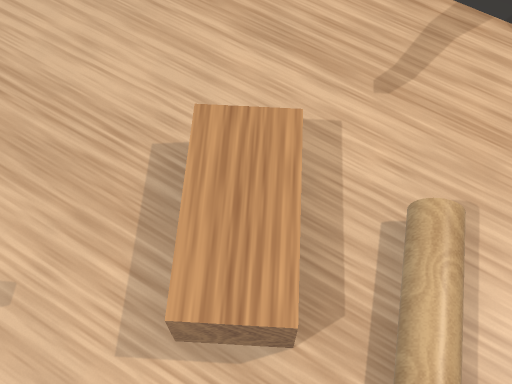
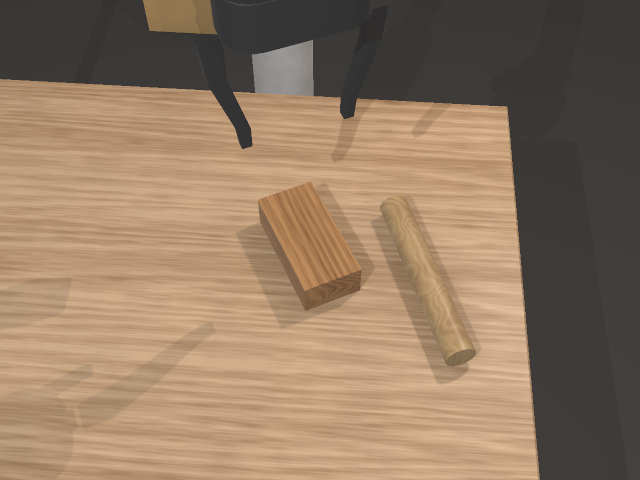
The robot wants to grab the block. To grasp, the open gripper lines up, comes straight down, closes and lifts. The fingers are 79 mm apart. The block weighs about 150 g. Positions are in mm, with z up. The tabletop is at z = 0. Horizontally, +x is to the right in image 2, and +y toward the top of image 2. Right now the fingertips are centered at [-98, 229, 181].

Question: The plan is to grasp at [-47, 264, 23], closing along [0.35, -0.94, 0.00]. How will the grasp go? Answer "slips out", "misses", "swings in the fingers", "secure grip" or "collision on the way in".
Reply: misses
